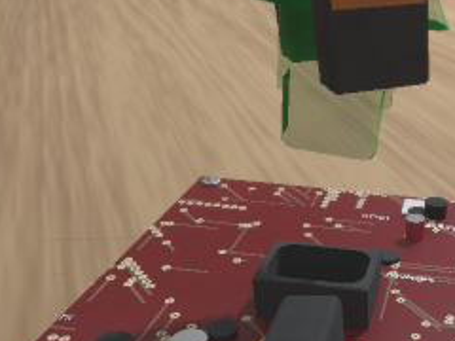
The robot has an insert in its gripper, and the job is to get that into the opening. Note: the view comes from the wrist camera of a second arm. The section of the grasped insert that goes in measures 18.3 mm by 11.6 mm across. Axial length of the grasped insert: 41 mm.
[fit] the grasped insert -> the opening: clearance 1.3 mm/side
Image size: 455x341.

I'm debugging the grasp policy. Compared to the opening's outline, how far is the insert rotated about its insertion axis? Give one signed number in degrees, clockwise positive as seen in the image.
-4°
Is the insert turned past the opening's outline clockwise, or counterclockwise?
counterclockwise
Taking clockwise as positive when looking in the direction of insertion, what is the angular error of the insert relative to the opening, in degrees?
-4°
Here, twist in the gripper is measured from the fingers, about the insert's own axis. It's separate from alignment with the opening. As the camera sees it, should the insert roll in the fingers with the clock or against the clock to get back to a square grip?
against the clock
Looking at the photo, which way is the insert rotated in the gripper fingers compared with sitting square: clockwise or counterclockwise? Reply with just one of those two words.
clockwise
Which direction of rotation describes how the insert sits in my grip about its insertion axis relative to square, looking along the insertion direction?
Clockwise
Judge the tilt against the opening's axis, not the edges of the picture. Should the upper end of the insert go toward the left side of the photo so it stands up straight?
Yes
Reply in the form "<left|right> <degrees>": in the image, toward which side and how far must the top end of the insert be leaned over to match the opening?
left 6
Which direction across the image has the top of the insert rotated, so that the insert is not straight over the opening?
Right
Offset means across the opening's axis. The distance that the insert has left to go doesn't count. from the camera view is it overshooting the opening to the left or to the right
to the right
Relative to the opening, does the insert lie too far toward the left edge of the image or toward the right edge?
It lies too far toward the right edge.
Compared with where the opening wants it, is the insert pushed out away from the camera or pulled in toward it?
Pushed out
